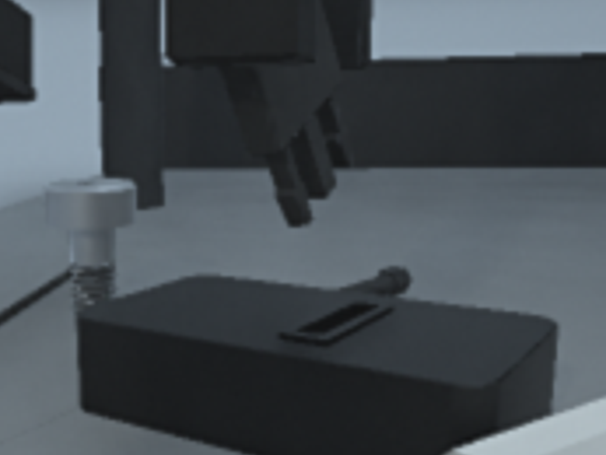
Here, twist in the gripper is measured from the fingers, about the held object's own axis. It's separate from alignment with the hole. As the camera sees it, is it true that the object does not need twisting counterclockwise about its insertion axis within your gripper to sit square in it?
No
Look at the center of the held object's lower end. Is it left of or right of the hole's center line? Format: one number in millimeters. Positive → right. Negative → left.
-4
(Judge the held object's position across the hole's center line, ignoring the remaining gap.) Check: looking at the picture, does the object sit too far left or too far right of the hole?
Too far left
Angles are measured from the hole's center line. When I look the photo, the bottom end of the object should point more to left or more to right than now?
left
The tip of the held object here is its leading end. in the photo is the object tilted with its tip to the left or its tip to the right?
right
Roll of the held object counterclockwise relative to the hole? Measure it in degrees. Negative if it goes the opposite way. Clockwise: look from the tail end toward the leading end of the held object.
0
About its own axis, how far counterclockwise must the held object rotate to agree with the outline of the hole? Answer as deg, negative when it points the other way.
0
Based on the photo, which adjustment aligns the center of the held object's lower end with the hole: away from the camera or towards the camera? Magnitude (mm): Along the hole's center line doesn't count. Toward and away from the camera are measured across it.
Can't tell exactly from this view: probably between 6 mm towards and 7 mm away. A closer look or another angle would help.
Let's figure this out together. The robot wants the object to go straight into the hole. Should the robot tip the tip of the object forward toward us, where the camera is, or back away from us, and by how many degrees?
Forward toward us, 21 degrees.
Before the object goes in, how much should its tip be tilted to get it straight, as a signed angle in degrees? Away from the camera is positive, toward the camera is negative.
-21°
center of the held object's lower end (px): (322, 193)
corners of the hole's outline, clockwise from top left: (293, 331), (355, 301), (381, 305), (321, 335)
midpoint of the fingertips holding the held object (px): (280, 67)
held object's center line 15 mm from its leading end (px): (302, 129)
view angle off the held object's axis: 64°
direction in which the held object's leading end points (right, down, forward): [0.35, 0.80, 0.48]
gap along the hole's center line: 26 mm
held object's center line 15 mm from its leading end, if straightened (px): (324, 120)
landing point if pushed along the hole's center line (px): (319, 314)
